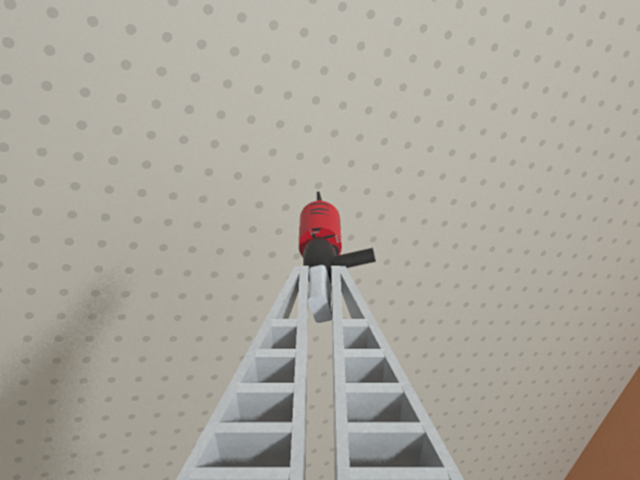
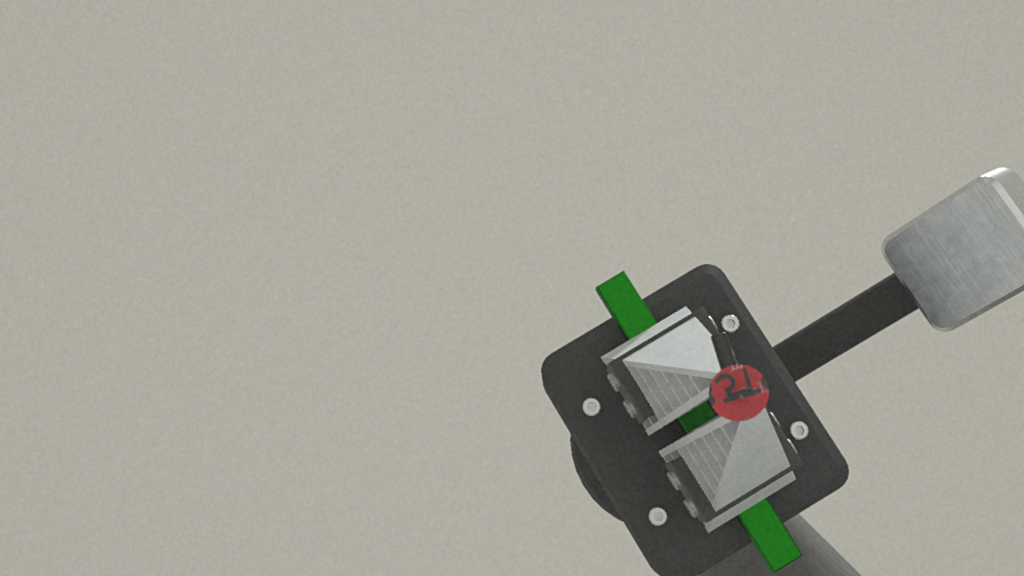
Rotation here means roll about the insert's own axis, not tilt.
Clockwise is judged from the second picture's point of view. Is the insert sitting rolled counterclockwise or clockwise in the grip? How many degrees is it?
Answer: 15 deg clockwise

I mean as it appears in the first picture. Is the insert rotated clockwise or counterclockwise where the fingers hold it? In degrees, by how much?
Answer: 15 deg counterclockwise

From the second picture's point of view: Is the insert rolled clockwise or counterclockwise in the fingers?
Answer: clockwise
